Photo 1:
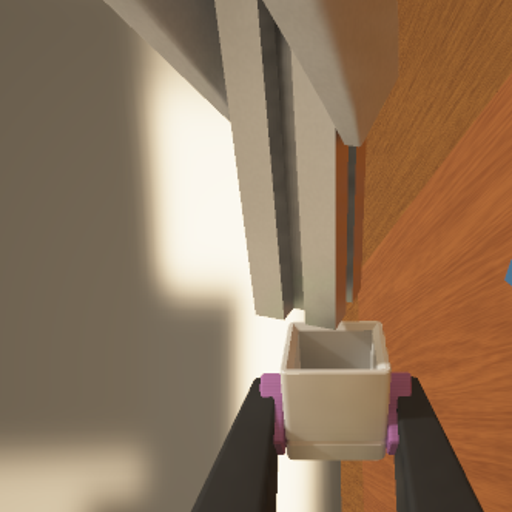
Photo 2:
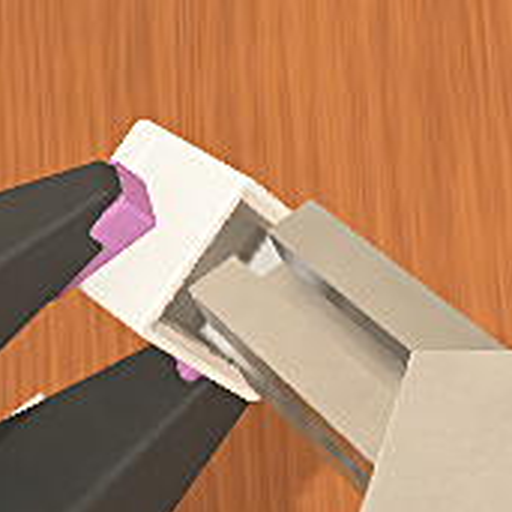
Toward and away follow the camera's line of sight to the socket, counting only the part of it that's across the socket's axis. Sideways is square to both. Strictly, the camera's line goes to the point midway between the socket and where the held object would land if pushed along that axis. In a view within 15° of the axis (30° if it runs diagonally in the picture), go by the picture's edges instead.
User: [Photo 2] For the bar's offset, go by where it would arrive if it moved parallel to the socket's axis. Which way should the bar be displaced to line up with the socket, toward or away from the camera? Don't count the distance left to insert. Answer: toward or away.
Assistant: away

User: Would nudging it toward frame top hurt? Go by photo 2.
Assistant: Yes

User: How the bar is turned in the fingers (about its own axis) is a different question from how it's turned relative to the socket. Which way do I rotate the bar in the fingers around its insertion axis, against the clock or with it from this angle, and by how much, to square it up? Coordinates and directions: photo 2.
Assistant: With the clock, 17°

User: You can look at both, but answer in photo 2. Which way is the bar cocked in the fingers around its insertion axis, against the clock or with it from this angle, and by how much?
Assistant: Against the clock, 17°

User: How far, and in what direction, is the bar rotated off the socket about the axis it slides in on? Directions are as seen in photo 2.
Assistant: 19 degrees clockwise

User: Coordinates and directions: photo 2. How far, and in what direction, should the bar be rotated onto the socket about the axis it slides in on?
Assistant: 19 degrees counterclockwise

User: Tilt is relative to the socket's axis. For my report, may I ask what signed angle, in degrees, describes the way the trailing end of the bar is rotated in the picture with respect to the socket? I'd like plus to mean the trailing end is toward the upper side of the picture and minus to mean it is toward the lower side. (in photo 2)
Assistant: -6°

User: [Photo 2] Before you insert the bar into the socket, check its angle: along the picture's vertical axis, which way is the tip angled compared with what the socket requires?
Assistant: Up
